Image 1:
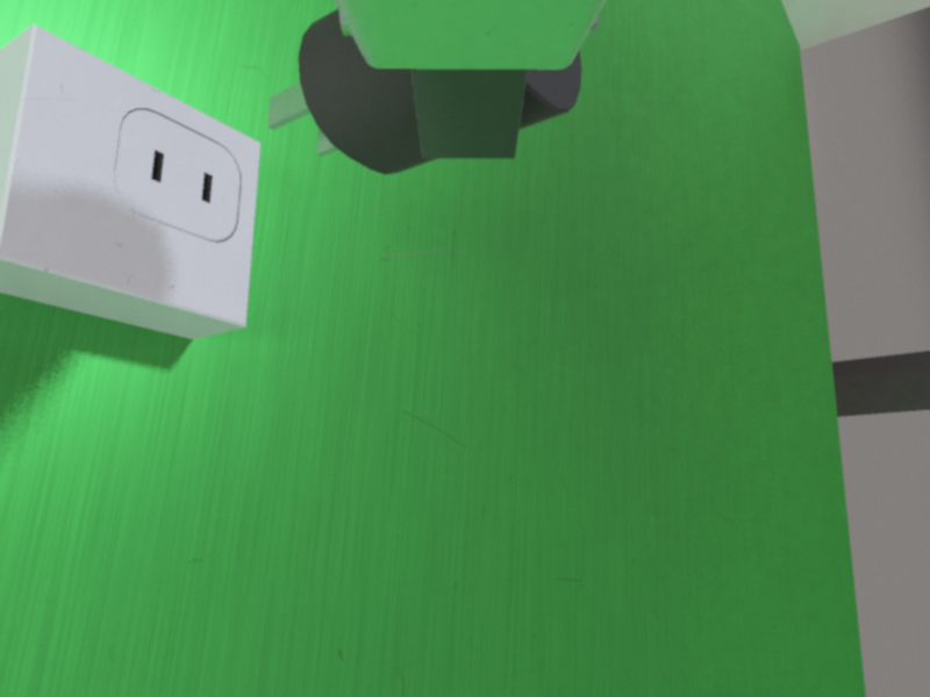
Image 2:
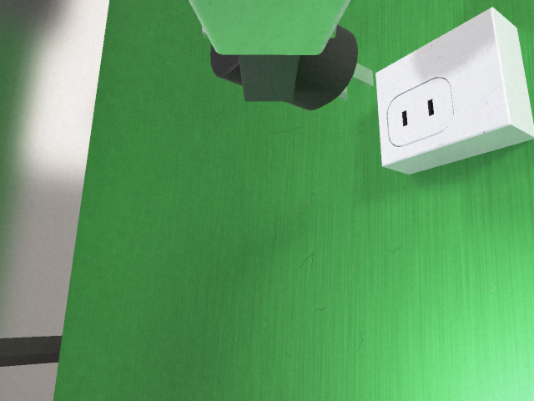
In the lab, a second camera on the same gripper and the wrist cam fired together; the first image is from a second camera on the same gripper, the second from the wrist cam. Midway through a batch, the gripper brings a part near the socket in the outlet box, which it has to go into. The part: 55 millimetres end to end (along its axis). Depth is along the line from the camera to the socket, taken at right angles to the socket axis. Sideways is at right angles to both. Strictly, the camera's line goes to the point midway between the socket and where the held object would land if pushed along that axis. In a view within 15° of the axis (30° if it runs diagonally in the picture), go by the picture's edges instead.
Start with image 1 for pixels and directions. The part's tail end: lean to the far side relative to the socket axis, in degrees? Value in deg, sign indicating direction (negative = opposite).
0
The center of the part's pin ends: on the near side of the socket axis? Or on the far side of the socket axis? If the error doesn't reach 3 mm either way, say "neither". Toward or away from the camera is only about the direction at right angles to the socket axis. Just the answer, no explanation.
neither
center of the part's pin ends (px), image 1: (295, 128)
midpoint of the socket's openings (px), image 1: (183, 177)
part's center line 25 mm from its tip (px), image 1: (390, 86)
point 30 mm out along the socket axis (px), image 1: (271, 138)
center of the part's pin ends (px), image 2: (358, 87)
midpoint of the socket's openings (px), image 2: (417, 113)
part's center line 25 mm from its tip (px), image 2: (309, 64)
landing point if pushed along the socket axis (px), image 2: (416, 113)
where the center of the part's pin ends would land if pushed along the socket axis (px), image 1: (184, 177)
